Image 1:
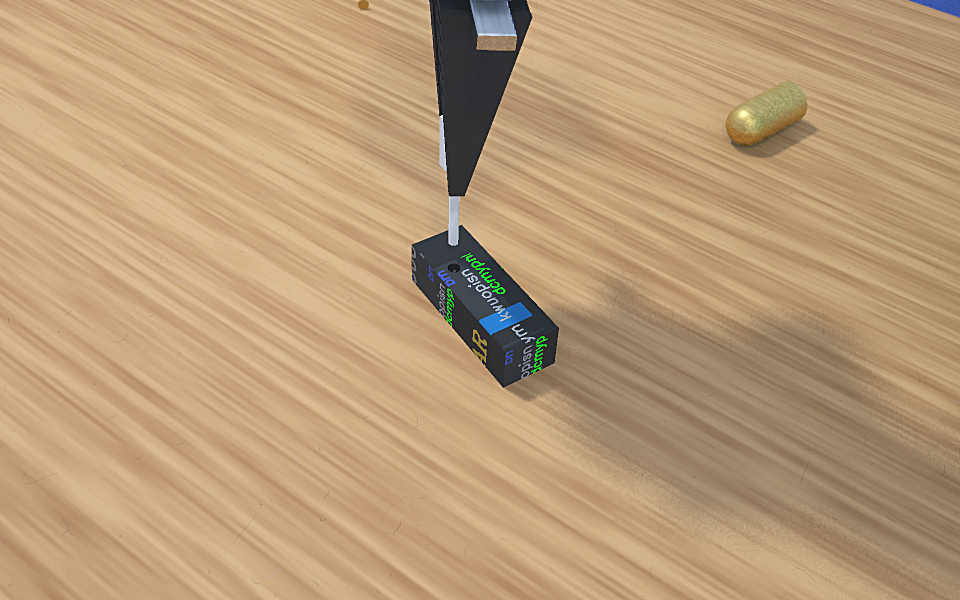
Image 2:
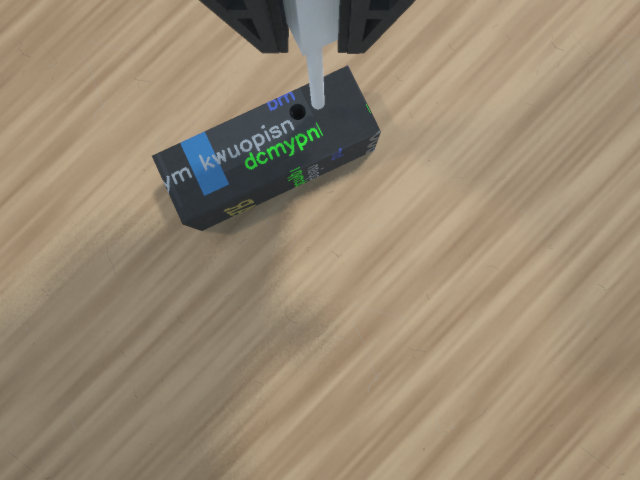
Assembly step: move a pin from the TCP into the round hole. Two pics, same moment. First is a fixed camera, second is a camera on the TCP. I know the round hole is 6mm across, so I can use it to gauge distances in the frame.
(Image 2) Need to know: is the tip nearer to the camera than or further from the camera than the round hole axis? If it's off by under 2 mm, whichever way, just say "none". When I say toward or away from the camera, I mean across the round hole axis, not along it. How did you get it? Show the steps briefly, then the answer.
Image 2: tip at (318, 103), round hole at (297, 111)
Image 1: tip at (453, 242), round hole at (454, 268)
Let g be the gap along the axis, d the offset away from image 2's camera, and s the offset to the right in image 2
s ≈ 7.4 mm
In image 2 it looks 1.5 mm out along the axis: 0.37 g + 0.93 d - 0.06 s = 1.5
In image 1 it looks 11.4 mm out along the axis: 0.73 g - 0.18 d + 0.66 s = 11.4
Solving: g = 8.6 mm, d = -1.3 mm
Answer: none
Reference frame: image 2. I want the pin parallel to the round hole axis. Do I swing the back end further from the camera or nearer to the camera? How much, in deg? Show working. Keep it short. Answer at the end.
If it were straight, the pin would be seen about 23° from end-on
It's seen about 23° from end-on
Its back end leans 23 - 23 = 0°
Answer: 0°
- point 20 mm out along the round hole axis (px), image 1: (454, 234)
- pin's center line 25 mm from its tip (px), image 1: (454, 199)
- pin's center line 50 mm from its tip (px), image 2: (311, 9)
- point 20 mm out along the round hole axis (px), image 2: (292, 86)
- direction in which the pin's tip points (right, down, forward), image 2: [0.01, 0.08, 1.00]
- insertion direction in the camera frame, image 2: [0.01, 0.08, 1.00]
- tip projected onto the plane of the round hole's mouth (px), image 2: (318, 112)
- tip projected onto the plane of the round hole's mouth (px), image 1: (453, 256)
